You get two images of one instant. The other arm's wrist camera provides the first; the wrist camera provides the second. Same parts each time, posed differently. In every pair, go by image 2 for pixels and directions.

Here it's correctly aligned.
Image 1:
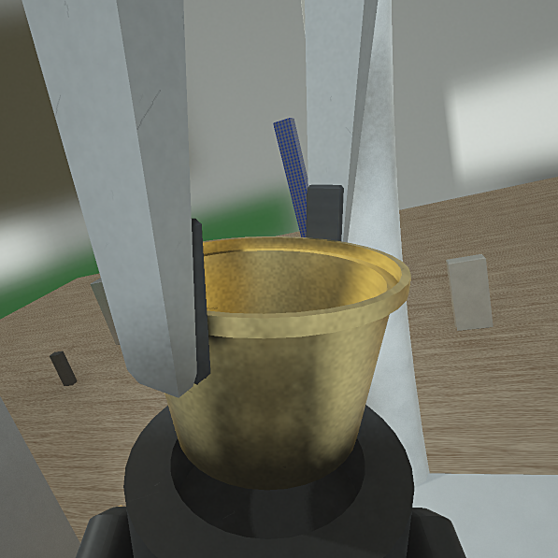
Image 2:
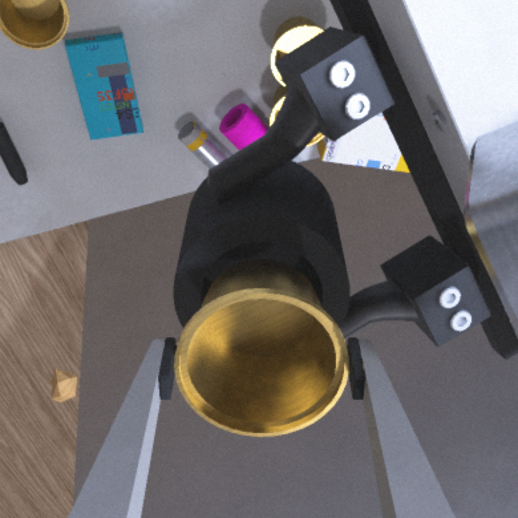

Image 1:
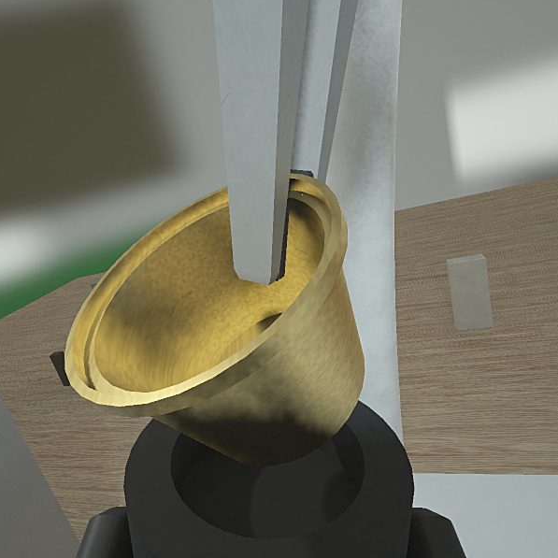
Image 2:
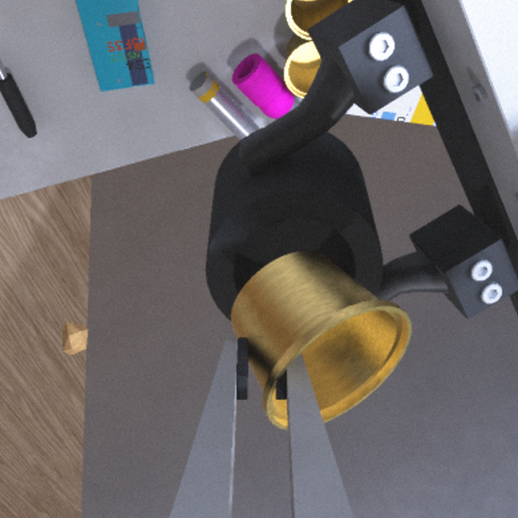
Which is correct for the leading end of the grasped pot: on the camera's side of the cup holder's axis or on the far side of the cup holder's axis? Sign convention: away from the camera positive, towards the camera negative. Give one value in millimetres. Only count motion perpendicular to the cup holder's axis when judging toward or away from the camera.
-0.7
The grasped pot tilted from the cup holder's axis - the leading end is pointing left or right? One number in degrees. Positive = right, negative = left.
-29
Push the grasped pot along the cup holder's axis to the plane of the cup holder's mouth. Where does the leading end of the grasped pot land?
(281, 270)
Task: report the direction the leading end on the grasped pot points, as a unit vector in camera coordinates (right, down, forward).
[-0.50, -0.67, 0.55]
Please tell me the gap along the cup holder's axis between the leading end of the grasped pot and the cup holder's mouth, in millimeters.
11.4
